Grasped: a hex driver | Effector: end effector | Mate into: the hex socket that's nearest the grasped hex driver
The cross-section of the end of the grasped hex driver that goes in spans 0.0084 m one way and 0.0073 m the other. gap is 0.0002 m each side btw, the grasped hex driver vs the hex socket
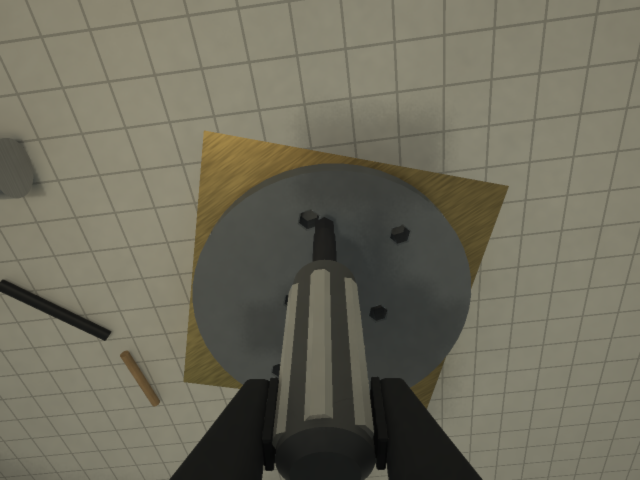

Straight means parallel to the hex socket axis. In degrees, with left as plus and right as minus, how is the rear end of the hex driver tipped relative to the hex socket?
+2°

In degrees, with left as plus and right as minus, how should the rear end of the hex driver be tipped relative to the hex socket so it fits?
-2°

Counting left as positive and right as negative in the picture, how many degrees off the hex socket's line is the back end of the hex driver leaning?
2°

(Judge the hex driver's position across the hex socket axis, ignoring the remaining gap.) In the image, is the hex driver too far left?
No

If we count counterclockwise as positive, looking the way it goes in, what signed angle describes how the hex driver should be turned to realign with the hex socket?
-11°

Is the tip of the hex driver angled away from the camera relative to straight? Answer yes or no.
no

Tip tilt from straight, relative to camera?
4° toward the camera.

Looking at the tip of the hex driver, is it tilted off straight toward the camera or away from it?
Toward

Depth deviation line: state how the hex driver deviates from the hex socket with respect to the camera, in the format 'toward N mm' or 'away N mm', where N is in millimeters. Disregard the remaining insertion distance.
toward 1.4 mm
